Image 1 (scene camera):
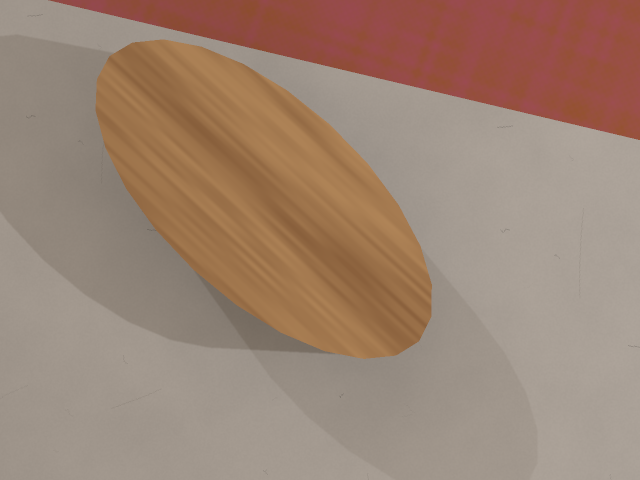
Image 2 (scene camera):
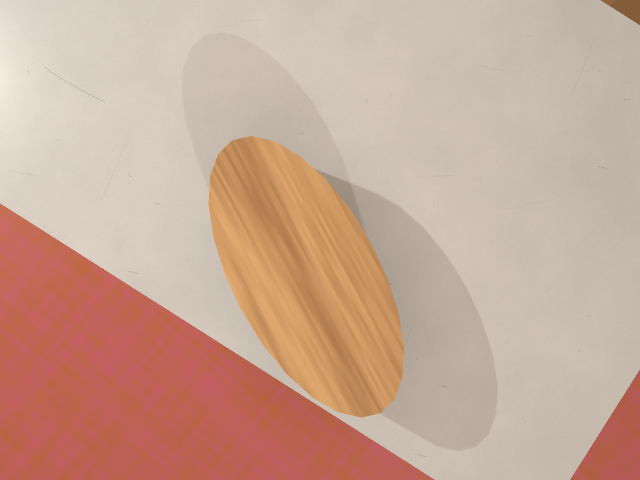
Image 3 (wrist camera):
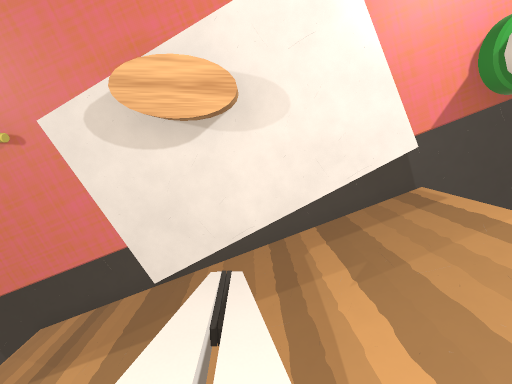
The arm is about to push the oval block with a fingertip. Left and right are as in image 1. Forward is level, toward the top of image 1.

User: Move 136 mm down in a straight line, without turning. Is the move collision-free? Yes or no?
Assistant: Yes
